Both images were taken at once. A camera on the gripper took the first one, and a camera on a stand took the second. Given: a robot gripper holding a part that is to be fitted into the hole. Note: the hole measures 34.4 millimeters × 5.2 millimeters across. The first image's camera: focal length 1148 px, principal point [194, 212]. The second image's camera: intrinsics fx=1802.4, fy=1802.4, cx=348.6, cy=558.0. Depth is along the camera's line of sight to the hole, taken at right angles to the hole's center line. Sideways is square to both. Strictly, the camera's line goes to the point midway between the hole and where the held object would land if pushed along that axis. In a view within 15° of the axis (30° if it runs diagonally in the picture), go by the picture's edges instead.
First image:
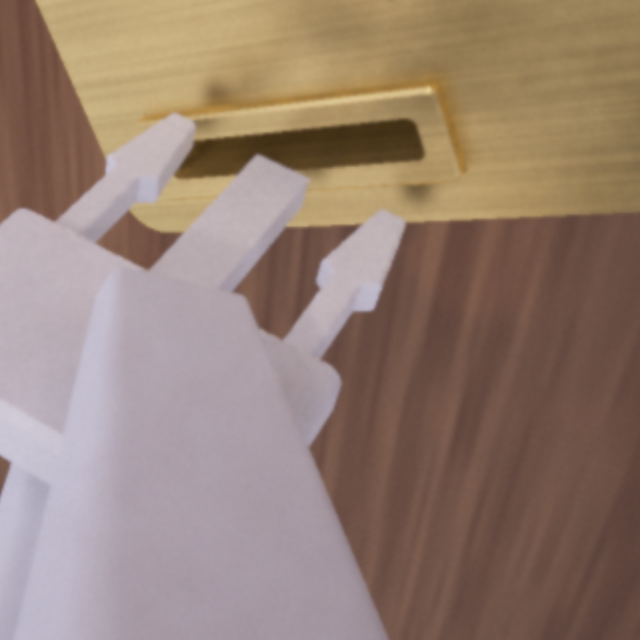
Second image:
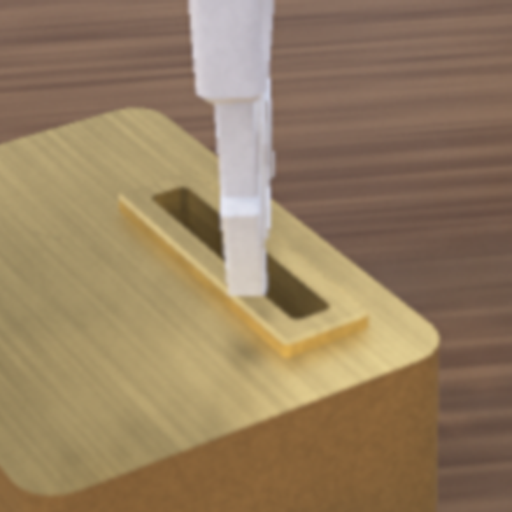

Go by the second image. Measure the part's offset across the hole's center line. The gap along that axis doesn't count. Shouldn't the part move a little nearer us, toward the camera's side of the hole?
Yes
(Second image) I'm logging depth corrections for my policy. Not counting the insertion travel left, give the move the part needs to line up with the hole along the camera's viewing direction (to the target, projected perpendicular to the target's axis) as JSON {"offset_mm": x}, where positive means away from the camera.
{"offset_mm": -1.1}
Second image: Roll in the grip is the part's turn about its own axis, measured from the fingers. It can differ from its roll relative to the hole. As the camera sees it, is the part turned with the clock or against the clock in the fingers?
against
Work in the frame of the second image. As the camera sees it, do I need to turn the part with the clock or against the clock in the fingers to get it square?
with
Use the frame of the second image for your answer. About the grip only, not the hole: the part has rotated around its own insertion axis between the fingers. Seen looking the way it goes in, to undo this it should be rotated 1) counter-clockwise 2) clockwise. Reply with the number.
2
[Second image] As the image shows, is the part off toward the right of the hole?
Yes
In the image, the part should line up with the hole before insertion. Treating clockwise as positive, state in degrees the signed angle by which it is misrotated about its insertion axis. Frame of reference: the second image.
+33°
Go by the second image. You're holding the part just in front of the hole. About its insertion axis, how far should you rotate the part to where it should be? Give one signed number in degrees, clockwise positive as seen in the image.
-33°
